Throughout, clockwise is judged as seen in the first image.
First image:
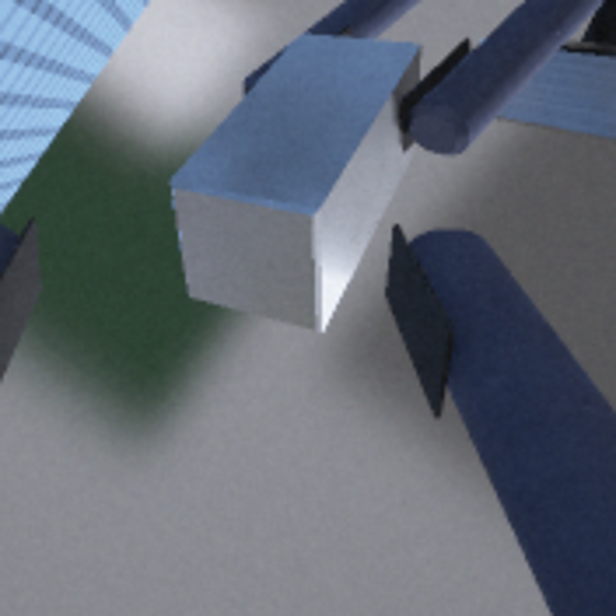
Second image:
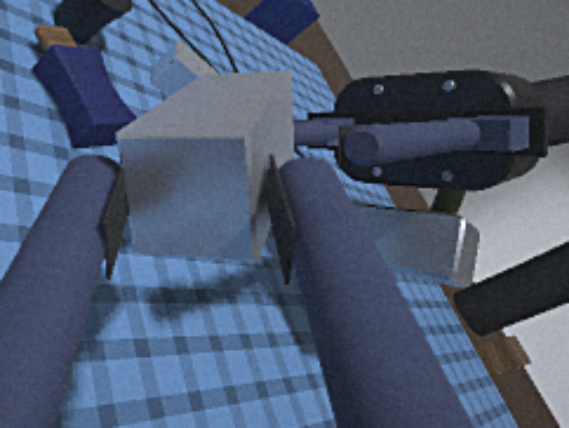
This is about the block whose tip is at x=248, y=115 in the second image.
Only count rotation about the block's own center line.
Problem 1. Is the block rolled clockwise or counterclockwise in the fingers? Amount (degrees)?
6° clockwise
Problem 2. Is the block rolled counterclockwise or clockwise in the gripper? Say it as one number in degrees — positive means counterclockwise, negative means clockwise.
-6
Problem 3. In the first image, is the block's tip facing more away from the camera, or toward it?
toward
